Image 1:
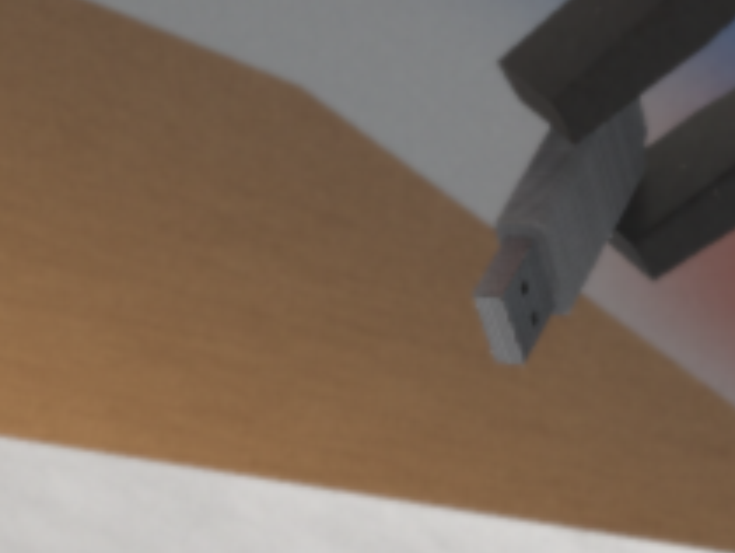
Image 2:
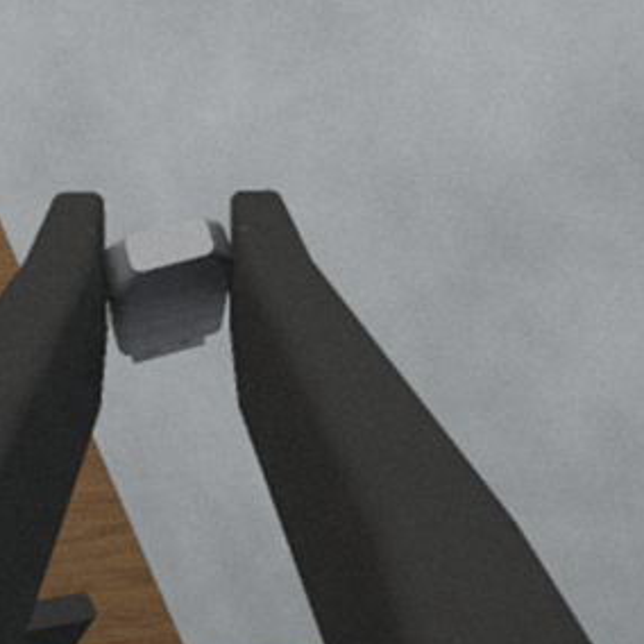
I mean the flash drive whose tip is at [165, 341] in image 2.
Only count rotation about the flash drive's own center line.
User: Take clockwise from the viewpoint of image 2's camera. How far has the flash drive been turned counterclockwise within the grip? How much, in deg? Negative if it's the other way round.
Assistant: +15.1

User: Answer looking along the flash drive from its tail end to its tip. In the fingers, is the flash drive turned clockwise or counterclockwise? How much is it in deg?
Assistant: counterclockwise, 15.1°

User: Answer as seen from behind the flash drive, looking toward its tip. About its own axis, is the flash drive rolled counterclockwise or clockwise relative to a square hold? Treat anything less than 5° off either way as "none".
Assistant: counterclockwise

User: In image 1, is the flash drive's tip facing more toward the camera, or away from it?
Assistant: toward

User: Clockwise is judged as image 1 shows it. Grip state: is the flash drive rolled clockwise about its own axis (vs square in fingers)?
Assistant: yes

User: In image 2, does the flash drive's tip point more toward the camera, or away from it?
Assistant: away
